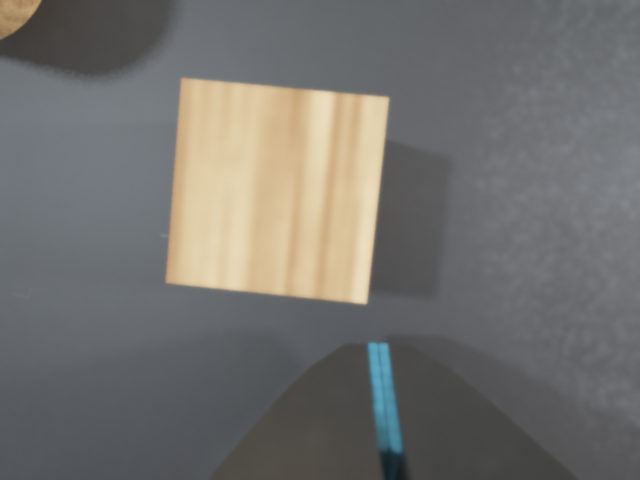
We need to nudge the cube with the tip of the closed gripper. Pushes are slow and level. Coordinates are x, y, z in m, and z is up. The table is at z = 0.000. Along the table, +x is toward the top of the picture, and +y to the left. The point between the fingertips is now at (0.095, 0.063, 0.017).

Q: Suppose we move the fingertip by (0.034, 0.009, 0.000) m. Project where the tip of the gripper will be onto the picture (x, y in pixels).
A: (335, 199)

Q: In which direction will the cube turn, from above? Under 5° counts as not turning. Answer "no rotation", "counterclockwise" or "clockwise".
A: counterclockwise

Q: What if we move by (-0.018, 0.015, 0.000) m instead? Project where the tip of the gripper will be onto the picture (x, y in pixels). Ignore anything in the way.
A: (305, 439)

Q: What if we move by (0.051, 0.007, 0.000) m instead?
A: (343, 114)
